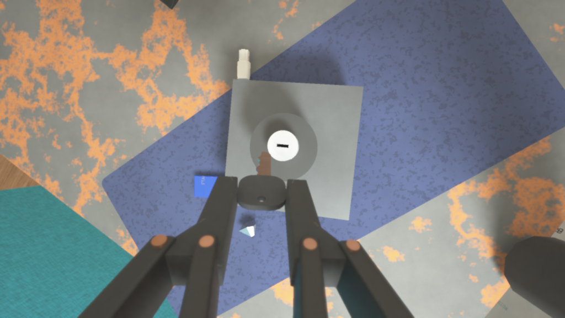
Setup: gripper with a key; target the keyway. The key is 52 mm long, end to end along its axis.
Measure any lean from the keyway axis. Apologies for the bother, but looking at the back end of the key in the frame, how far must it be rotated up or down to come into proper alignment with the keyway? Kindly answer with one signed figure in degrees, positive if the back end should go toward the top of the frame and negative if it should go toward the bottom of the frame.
+29°

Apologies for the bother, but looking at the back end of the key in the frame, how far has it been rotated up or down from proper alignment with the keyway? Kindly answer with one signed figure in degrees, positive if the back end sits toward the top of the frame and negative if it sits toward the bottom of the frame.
-29°

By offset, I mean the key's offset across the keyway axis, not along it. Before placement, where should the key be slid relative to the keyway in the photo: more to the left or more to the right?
It should be slid more to the right.

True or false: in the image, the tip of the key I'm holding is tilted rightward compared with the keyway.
False

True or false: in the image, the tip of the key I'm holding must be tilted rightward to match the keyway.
True

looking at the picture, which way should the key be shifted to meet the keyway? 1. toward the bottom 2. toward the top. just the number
2
